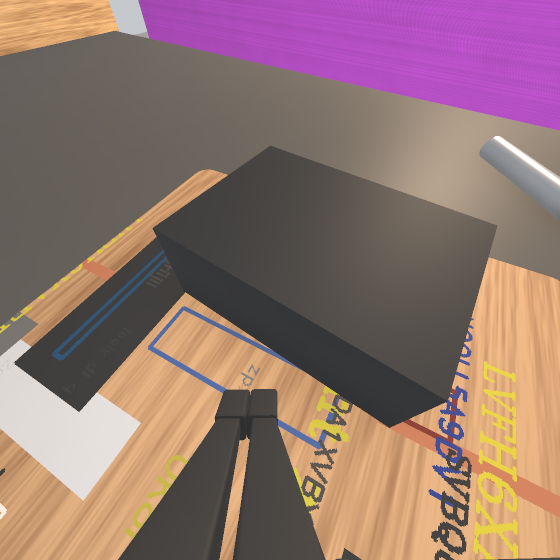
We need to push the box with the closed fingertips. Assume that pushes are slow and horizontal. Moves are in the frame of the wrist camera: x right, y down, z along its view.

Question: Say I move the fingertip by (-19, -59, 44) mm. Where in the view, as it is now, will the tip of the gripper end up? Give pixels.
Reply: (225, 254)

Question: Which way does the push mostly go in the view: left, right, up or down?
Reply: up

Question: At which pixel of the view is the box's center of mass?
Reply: (319, 262)

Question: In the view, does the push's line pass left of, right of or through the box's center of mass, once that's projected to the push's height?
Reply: Left of it

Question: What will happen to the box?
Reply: It slides, and turns clockwise by about 15° (seen from above).

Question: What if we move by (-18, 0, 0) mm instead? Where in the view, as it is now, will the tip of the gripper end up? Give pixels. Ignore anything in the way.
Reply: (203, 400)

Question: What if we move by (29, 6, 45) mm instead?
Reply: (312, 373)

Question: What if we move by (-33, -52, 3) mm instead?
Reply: (165, 263)

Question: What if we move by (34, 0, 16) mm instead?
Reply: (332, 384)
